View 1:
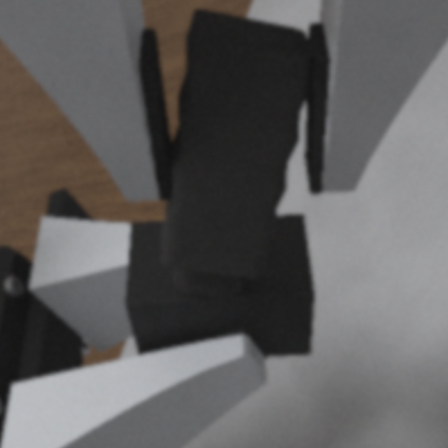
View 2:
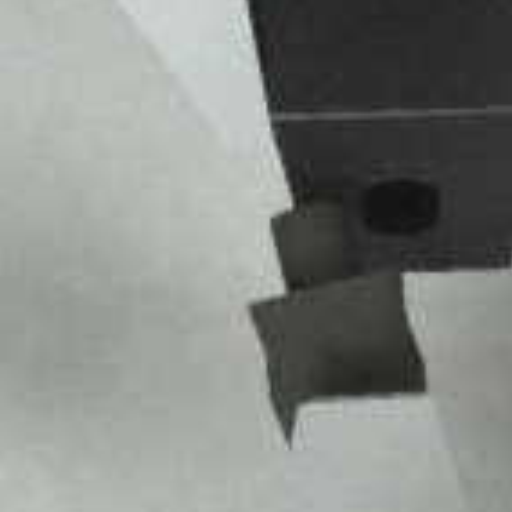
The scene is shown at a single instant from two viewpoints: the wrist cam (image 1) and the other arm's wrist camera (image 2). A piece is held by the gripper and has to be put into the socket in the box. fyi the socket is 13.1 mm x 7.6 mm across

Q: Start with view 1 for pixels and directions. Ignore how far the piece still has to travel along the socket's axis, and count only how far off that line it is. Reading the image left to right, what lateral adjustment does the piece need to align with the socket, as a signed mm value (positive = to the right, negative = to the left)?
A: +3.5 mm
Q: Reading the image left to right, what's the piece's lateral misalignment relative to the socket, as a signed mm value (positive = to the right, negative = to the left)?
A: -3.5 mm
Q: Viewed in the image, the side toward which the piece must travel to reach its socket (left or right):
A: Right
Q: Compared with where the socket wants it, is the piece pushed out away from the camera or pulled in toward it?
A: Pulled in
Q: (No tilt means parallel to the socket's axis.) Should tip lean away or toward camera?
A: away
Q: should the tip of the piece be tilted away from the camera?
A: yes
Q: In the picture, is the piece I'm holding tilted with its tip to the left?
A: Yes
